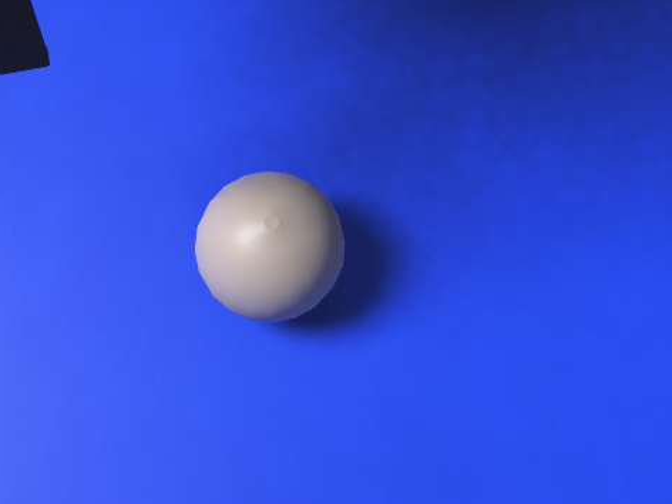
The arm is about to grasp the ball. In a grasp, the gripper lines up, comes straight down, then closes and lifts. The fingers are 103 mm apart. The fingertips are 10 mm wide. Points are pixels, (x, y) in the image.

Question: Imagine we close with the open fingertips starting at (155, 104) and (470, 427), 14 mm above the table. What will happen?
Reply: It's held firmly, and lifts cleanly.
